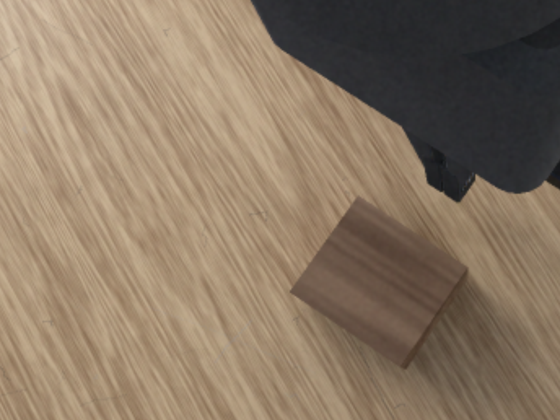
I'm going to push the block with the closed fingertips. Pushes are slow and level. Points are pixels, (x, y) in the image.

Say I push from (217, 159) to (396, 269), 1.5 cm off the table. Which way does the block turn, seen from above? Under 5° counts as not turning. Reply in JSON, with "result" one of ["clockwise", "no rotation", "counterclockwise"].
{"result": "clockwise"}
